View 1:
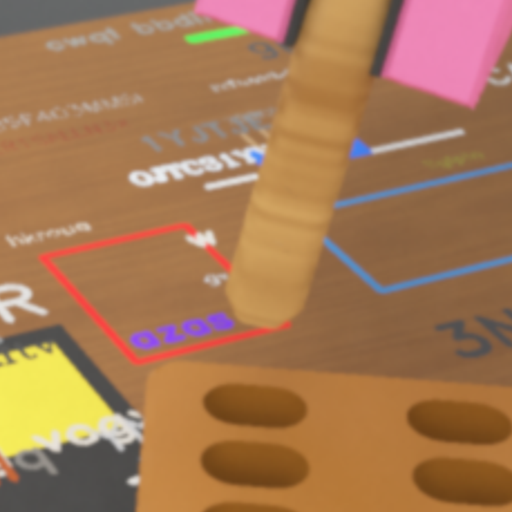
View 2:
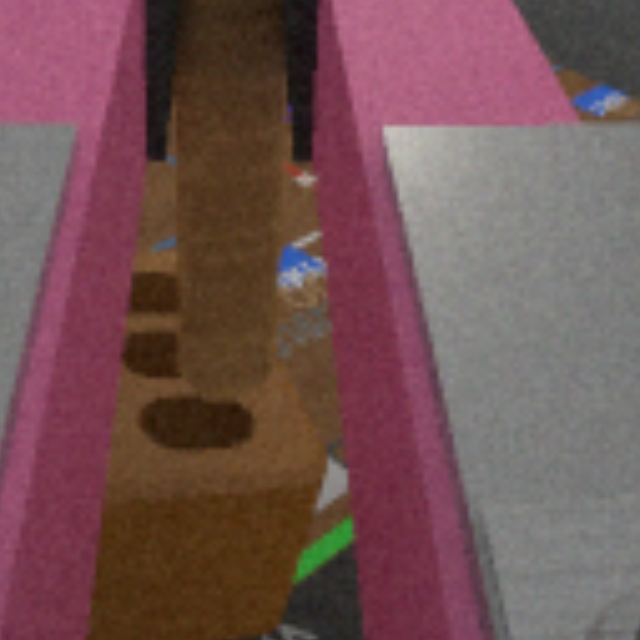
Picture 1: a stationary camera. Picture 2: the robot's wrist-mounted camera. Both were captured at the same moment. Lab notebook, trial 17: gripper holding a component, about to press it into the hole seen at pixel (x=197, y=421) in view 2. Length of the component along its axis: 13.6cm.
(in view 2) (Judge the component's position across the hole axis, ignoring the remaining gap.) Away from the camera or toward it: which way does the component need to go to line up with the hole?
away
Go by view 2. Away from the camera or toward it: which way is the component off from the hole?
toward
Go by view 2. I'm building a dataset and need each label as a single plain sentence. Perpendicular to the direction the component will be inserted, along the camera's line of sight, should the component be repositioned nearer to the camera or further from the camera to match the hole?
It should be repositioned further from the camera.
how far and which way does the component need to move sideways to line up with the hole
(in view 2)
3 mm left
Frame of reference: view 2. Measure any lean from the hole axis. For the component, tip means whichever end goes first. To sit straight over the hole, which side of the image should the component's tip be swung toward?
Left
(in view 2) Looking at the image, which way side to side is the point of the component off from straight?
Right
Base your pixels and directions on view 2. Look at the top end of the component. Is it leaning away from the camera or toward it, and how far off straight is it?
Toward the camera, 2 degrees
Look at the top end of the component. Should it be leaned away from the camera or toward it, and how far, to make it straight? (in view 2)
Away from the camera, 2 degrees
